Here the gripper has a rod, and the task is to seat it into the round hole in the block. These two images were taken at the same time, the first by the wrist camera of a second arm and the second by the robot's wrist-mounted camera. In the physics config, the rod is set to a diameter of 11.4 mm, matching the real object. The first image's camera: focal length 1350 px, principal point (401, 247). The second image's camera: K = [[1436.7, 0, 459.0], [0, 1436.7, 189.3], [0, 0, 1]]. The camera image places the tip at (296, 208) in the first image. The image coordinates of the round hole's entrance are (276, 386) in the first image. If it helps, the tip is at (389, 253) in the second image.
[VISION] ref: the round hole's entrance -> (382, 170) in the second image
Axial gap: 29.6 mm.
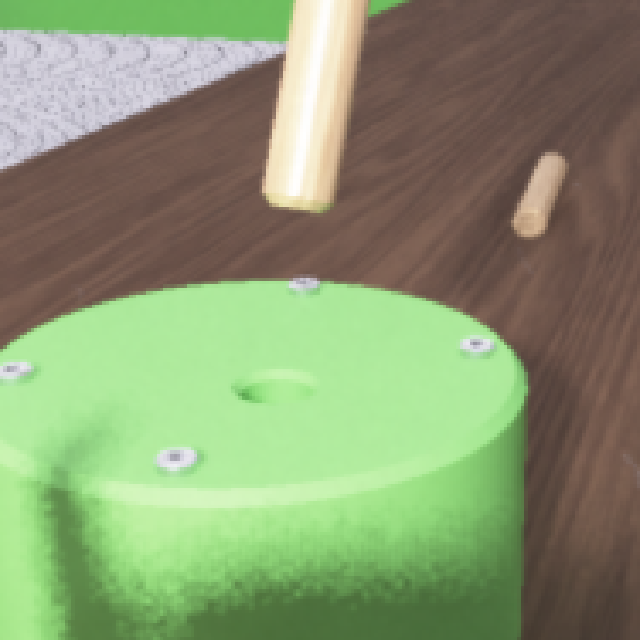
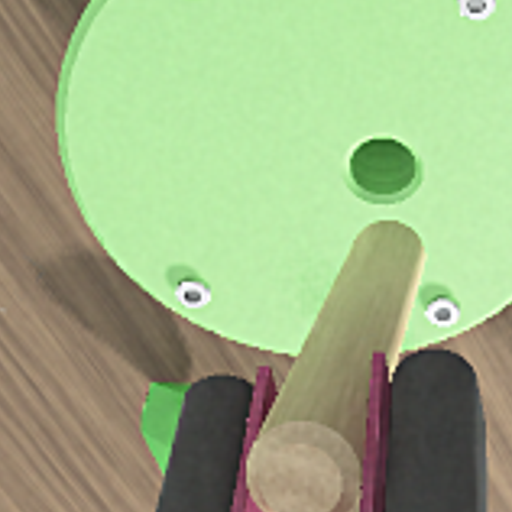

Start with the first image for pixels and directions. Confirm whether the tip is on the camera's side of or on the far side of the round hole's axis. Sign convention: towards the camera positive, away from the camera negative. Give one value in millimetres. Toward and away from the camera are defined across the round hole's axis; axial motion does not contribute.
-0.5
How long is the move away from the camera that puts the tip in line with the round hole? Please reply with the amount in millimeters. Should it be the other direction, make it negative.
-0.5
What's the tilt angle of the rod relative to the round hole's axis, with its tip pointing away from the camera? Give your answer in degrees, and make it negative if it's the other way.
-16
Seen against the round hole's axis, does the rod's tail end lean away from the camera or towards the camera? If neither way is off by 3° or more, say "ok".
away
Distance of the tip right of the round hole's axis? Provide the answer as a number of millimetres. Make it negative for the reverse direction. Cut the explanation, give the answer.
4.0
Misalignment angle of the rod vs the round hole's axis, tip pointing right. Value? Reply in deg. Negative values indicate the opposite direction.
-12
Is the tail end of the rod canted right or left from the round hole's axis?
right
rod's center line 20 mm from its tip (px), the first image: (318, 82)
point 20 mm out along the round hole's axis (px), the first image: (272, 268)
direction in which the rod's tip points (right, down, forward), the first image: [-0.17, 0.99, 0.00]
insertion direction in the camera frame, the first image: [0.00, 0.95, 0.30]
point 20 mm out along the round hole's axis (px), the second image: (376, 235)
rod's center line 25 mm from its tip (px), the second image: (370, 301)
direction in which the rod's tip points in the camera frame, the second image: [0.05, -0.22, 0.97]
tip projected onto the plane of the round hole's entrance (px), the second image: (396, 154)
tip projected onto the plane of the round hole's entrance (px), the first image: (301, 383)
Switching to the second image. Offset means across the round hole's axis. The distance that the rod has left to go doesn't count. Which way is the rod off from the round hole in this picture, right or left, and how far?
Right, 2.2 mm
